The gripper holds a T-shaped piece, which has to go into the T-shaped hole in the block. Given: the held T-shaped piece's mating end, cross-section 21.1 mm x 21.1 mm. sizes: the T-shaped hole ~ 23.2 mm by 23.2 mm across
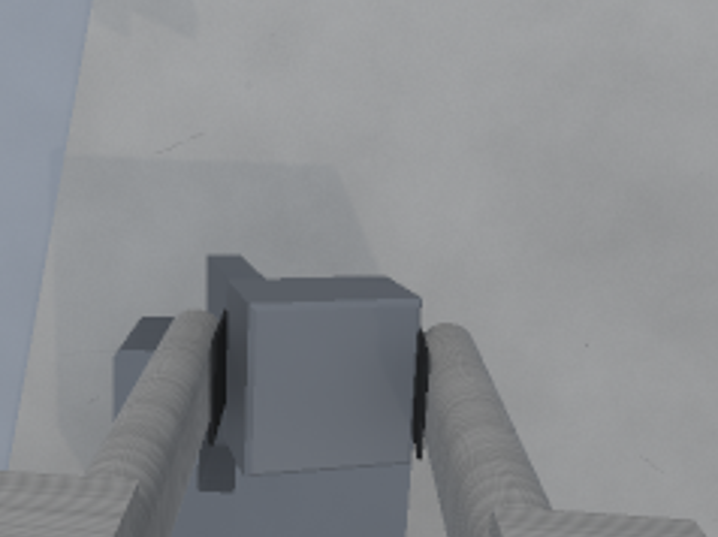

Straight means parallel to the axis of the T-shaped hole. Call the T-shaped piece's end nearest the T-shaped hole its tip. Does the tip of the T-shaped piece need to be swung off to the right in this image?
Yes.

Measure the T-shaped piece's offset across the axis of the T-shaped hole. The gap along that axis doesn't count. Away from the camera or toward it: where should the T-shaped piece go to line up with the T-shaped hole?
Away from it

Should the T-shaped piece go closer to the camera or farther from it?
Farther

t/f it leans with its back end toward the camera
true

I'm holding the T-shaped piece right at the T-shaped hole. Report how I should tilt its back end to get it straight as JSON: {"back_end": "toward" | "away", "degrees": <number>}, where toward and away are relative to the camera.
{"back_end": "away", "degrees": 6}

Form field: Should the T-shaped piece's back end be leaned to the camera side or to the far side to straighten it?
The back end should be leaned 6° to the far side.
